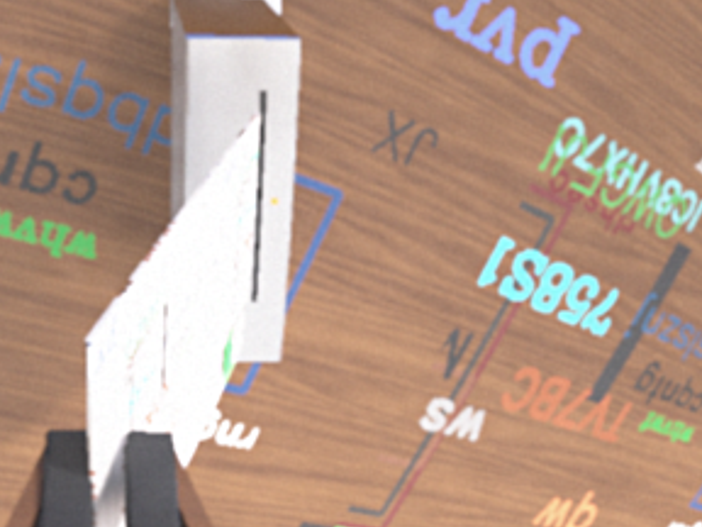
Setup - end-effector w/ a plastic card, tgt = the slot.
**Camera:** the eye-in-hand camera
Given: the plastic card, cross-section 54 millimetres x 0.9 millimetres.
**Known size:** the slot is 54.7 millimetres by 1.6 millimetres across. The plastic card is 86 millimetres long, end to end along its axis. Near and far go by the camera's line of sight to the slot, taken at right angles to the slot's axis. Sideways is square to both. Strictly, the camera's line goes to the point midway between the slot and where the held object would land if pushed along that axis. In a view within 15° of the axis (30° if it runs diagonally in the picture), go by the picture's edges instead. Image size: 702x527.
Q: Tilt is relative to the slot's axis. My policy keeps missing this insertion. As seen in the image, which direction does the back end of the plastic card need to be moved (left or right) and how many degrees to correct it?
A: Right, 20 degrees

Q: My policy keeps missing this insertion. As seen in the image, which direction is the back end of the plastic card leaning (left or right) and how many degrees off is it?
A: Left, 20 degrees

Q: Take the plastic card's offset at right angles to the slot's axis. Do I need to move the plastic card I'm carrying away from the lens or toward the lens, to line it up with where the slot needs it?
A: I need to move it away from the lens.

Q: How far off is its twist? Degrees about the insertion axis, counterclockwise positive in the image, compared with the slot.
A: -2

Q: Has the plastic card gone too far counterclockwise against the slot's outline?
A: No

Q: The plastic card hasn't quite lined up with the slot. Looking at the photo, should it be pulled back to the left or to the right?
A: It should be pulled back to the right.

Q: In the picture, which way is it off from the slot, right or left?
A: left

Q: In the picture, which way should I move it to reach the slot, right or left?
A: right
